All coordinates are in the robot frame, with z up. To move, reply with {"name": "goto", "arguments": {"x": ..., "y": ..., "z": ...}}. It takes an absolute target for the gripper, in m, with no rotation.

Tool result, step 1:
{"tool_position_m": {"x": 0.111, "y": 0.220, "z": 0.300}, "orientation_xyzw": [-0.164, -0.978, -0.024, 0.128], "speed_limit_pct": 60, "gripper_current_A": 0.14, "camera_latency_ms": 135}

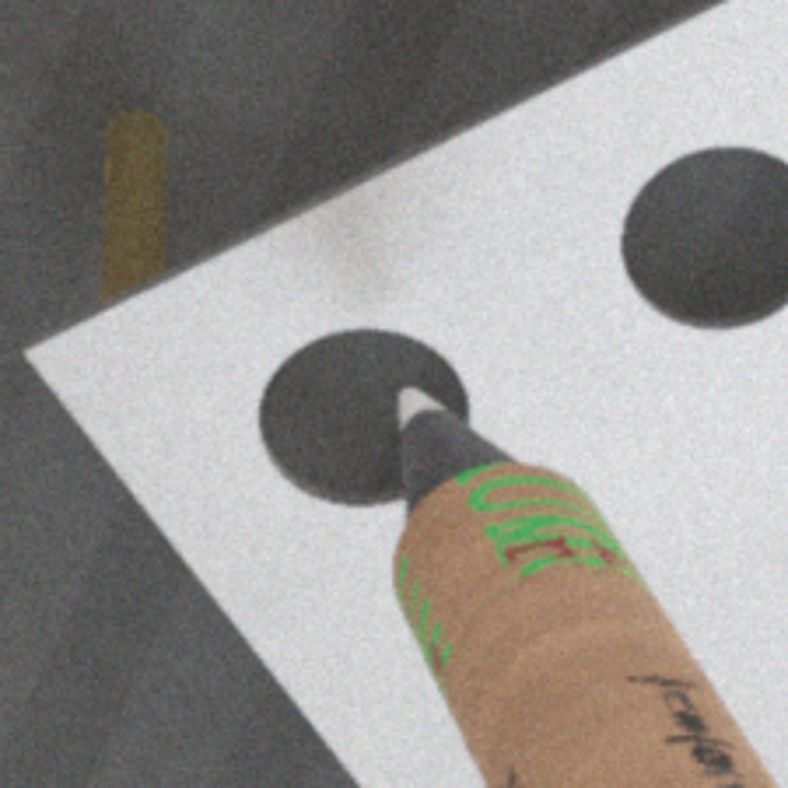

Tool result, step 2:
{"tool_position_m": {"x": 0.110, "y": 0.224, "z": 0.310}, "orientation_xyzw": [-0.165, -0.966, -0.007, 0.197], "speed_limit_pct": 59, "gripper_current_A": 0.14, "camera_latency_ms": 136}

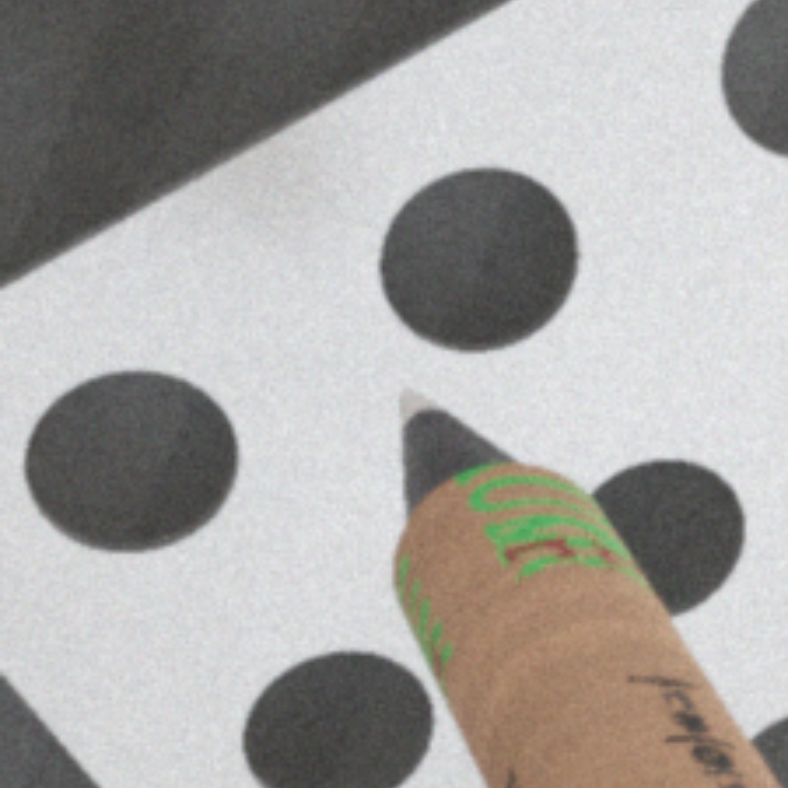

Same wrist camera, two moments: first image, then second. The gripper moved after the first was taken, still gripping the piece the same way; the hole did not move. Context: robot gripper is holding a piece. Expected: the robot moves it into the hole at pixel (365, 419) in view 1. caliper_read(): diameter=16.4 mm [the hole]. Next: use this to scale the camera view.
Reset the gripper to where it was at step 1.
{"name": "goto", "arguments": {"x": 0.111, "y": 0.220, "z": 0.300}}
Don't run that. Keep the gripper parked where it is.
{"name": "goto", "arguments": {"x": 0.110, "y": 0.224, "z": 0.310}}
